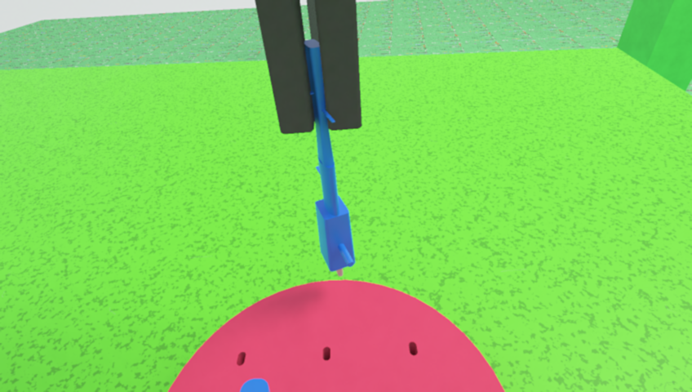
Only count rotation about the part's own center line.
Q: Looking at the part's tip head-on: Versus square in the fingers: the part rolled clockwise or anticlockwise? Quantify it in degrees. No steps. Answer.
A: clockwise, 20°
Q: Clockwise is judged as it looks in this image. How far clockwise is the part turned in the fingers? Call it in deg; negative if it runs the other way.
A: -20
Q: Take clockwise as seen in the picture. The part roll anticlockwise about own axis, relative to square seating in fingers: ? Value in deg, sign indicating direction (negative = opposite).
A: 20
